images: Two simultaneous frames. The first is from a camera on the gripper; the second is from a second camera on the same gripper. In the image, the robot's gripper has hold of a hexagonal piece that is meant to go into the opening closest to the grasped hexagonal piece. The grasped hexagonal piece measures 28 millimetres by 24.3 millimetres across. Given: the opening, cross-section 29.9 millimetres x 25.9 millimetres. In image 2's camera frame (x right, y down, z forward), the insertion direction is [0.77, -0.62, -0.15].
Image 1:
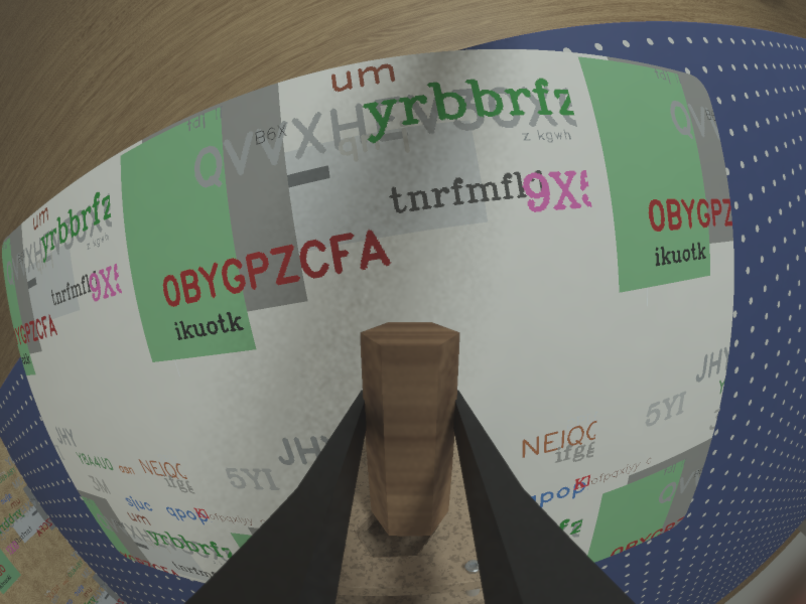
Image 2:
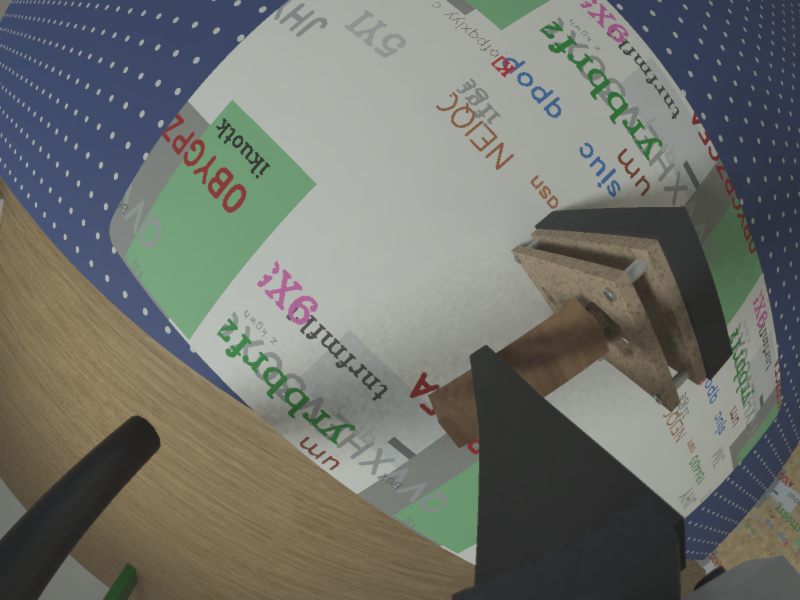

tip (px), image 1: (409, 511)
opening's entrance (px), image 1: (395, 528)
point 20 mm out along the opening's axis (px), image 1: (388, 490)
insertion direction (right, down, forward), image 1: [0.10, 0.98, 0.19]
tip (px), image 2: (588, 327)
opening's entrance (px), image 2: (608, 330)
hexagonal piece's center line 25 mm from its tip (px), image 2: (538, 362)
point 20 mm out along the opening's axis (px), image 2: (572, 362)
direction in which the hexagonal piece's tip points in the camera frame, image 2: [0.82, -0.55, -0.13]
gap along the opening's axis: 0.59 cm
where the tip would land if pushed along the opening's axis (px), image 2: (598, 317)
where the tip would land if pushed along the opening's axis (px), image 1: (411, 522)
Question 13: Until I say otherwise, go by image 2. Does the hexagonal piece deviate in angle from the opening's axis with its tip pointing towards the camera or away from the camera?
away
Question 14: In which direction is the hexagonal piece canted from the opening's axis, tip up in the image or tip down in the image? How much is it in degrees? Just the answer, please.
5° down
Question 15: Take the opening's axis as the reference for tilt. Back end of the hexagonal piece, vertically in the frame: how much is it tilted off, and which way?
5°, up
